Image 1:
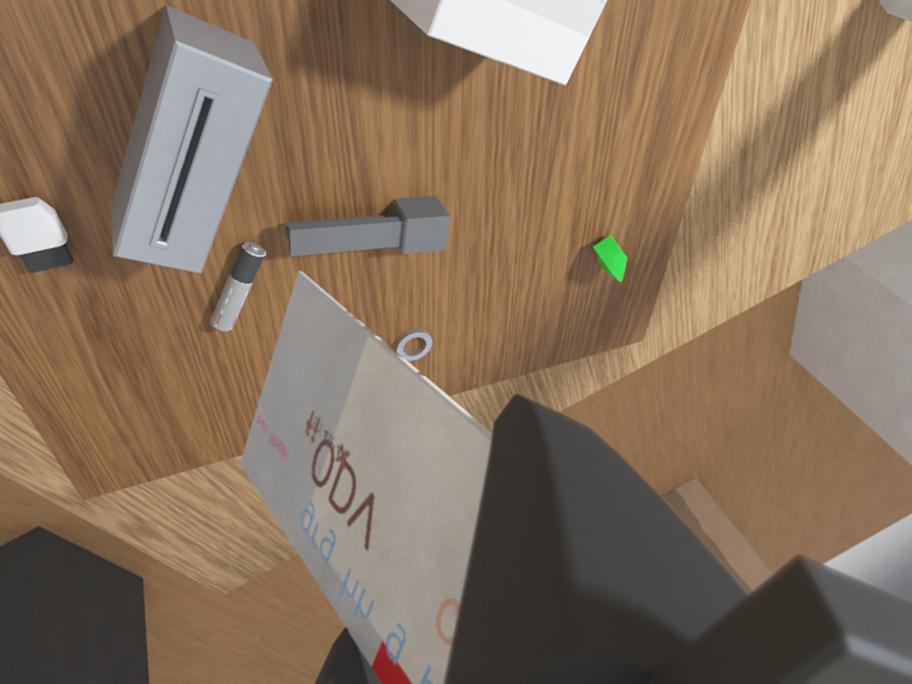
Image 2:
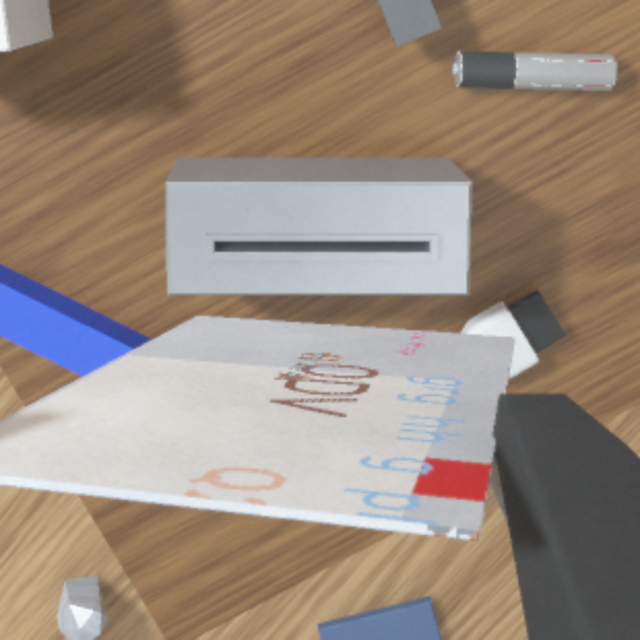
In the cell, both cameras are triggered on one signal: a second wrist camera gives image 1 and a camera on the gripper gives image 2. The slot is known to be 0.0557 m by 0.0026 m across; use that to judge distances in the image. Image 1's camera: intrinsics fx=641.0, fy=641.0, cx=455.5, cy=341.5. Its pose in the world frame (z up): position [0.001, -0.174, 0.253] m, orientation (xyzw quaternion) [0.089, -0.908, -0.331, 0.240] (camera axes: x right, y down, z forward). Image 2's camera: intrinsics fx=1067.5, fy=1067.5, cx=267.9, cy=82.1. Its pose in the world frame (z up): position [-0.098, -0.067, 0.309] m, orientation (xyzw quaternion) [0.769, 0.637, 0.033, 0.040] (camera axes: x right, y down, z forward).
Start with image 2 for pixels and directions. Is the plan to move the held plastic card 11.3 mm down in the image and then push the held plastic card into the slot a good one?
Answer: No. Tilt the held plastic card's tail end 15° right and 8° down in the image, pivoting on its leading end. Then make that move, and push it straight in.
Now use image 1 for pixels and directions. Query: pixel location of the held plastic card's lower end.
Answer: (269, 371)
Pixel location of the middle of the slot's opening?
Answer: (184, 175)
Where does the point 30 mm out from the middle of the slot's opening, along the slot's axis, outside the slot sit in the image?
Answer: (193, 221)
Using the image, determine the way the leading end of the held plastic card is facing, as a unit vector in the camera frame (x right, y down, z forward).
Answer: [-0.59, -0.44, 0.67]
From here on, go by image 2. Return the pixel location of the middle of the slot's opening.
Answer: (322, 247)
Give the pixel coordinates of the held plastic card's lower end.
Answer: (350, 328)
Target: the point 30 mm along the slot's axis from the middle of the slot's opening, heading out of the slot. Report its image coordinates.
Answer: (328, 280)
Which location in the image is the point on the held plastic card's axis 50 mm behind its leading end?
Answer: (275, 402)
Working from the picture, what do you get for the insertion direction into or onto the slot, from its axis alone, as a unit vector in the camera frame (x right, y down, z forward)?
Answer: [0.00, -0.10, 0.99]
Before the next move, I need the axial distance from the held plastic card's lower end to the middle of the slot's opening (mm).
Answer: 96.5 mm
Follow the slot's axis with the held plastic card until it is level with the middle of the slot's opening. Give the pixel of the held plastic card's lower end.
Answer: (321, 204)
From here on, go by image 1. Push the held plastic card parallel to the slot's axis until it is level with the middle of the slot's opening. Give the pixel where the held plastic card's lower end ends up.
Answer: (218, 184)
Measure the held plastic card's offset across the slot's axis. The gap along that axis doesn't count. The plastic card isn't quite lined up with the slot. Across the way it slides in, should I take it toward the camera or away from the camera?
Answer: toward
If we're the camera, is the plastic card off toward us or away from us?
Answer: away from us
